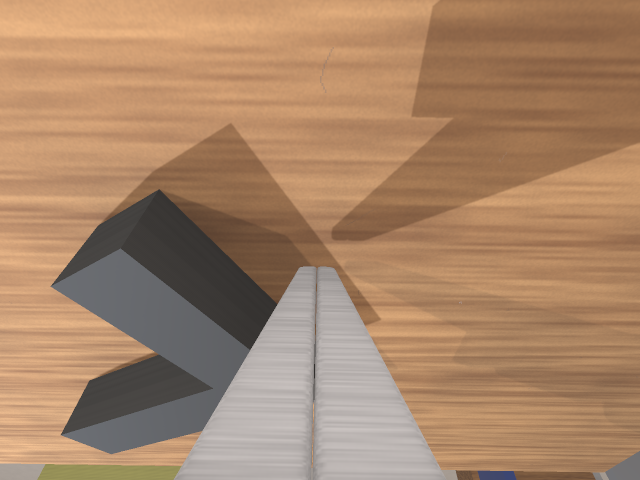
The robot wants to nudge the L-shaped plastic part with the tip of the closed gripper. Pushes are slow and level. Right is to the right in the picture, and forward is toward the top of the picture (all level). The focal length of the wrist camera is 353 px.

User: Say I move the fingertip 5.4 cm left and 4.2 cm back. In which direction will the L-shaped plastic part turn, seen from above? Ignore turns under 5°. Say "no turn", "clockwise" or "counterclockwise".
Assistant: counterclockwise
